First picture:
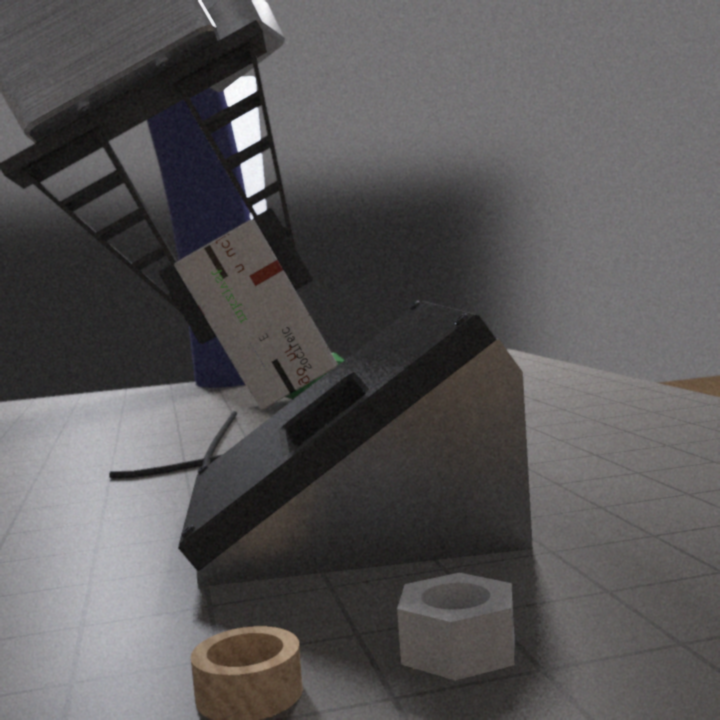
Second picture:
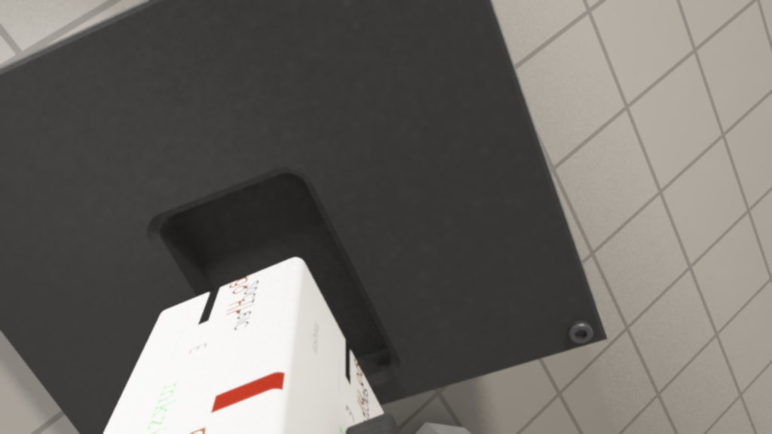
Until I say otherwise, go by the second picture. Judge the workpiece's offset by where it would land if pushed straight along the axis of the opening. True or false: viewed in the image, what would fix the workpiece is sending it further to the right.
False
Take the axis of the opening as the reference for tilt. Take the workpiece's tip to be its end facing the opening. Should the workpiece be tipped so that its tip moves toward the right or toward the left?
Its tip should move toward the right.
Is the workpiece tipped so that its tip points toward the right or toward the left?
Its tip points toward the left.
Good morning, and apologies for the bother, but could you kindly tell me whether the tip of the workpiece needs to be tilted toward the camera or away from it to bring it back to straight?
Toward
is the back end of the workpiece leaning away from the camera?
no
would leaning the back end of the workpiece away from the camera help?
yes
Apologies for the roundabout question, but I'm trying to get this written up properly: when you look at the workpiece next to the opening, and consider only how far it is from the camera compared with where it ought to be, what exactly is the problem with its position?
It's too far from the camera
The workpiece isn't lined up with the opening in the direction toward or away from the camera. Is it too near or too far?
Too far
